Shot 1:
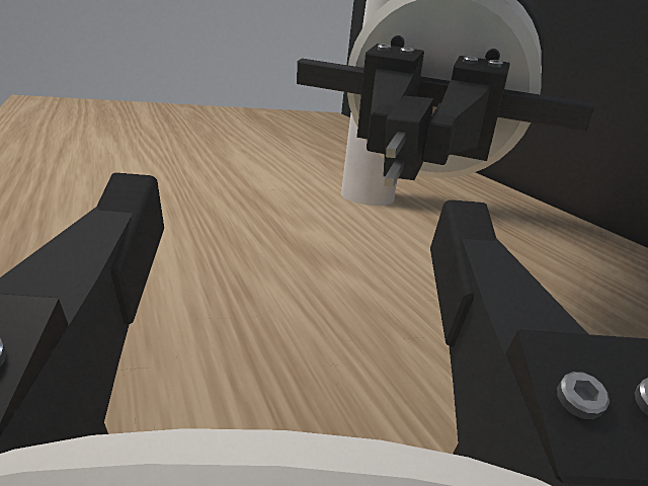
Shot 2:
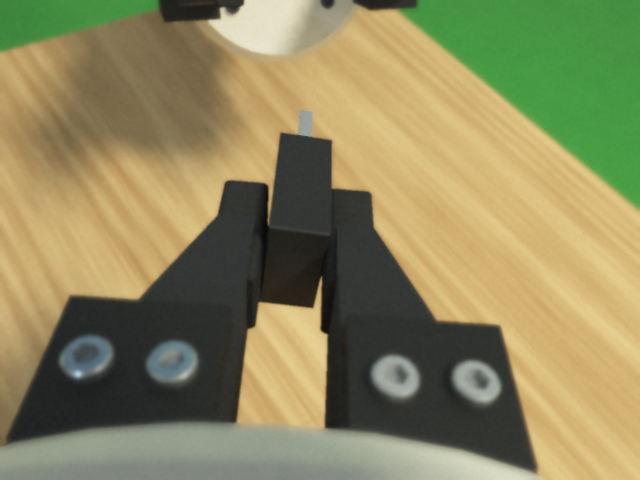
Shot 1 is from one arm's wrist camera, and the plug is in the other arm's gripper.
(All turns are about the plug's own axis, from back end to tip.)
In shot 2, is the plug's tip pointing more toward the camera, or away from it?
away

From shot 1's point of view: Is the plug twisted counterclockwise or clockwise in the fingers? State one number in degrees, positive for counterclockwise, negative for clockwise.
4

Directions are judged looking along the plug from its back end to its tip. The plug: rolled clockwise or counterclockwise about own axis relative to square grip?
clockwise

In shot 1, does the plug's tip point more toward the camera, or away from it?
toward

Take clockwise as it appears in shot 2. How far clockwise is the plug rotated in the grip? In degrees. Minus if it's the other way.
4

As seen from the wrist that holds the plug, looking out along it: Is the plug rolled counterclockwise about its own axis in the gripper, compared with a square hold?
no
